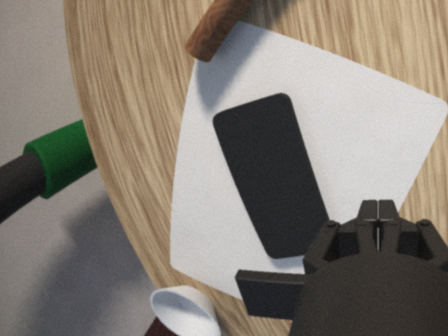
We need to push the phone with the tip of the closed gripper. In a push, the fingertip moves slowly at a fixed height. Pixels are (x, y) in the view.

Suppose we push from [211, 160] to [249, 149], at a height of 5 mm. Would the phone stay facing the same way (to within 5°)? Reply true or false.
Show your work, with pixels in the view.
In the view, it goes mostly right.
The center of mass is at [275, 185].
The push's line passes above the center of mass.
Pushing right, above the center of mass, turns it clockwise.
Answer: false
